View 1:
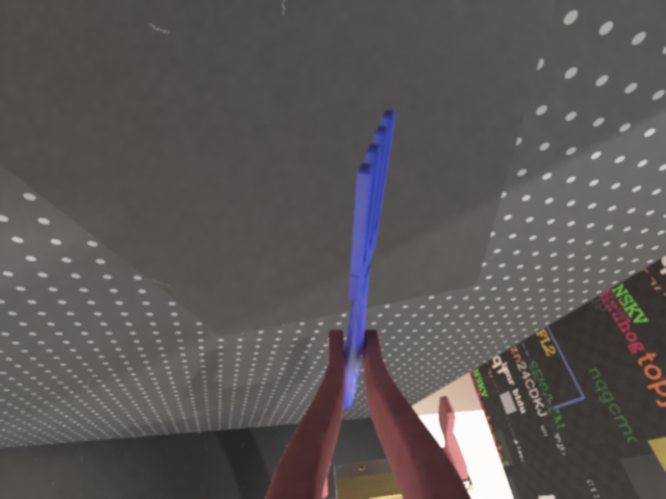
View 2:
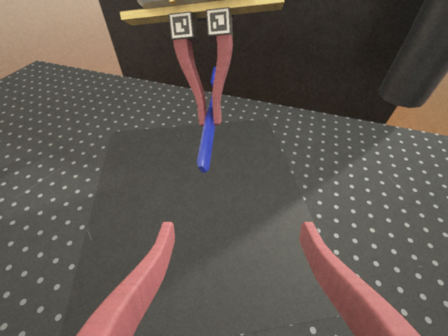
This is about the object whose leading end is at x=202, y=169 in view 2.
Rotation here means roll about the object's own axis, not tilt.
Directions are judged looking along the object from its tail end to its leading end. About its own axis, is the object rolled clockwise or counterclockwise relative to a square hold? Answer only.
clockwise

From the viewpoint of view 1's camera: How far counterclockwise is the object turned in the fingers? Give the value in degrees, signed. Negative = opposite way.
-18
